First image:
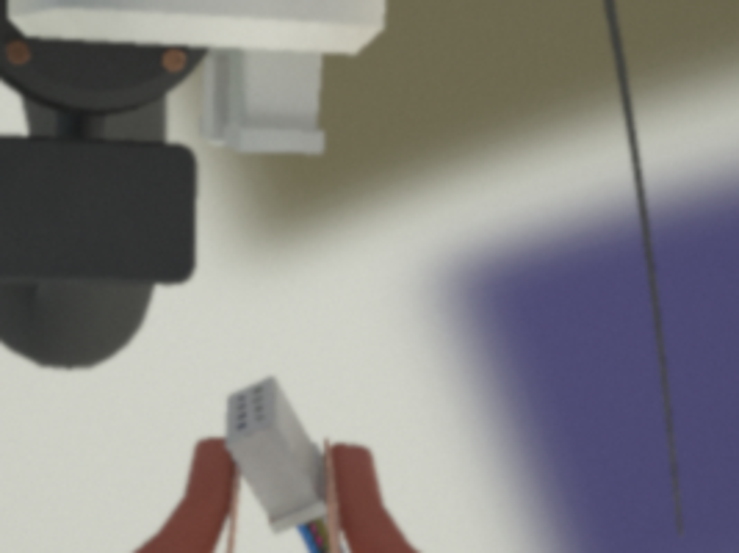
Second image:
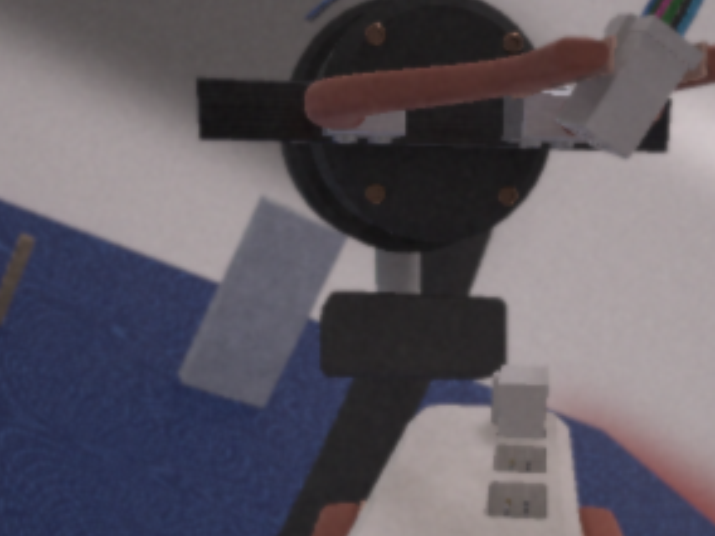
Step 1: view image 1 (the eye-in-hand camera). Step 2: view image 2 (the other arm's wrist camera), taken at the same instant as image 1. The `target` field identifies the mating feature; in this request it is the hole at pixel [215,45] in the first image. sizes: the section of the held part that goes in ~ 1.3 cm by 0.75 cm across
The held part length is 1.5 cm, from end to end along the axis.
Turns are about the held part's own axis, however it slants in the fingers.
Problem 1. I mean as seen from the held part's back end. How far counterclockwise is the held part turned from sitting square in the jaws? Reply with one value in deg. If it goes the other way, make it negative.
-3
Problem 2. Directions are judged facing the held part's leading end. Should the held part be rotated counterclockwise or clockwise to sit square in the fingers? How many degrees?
3° clockwise
